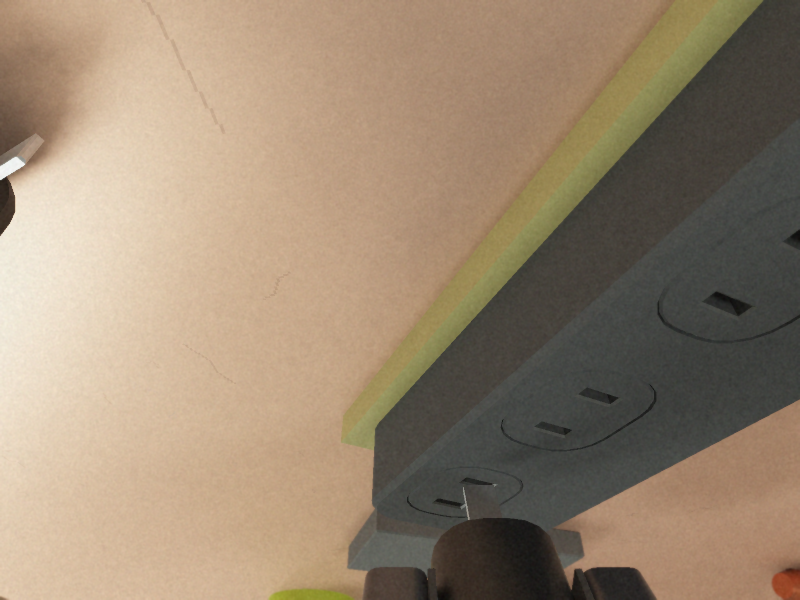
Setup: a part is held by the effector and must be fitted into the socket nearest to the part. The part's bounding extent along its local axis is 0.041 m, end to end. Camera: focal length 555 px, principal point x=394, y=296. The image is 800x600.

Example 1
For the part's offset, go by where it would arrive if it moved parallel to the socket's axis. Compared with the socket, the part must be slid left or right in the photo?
Left
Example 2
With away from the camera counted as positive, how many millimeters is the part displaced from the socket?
-7 mm
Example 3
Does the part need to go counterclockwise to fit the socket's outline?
No
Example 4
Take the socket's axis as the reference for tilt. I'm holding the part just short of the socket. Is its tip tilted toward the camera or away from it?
Away from the camera.
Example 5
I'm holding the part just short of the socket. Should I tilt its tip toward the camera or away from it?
Toward the camera.
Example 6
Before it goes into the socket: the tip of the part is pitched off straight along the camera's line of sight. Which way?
Away from the lens
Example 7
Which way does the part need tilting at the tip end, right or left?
Right
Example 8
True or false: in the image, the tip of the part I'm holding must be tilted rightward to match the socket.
True
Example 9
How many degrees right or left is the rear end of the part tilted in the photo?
4° right.
